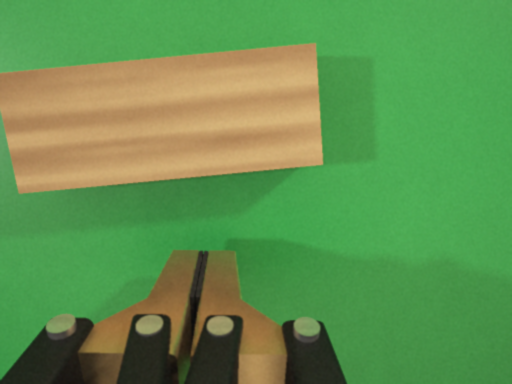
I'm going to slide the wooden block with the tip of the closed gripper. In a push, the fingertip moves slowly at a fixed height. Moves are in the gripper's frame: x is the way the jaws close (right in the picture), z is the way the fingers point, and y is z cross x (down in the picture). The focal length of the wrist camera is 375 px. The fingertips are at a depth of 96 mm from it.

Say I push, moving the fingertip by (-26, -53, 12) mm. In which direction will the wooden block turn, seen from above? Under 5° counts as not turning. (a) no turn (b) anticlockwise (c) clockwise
c
